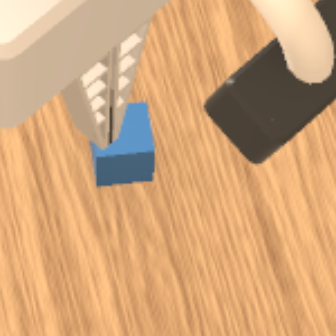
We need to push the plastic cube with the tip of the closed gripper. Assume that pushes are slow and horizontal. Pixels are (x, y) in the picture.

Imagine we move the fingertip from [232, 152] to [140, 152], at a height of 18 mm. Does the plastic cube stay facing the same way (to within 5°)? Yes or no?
No
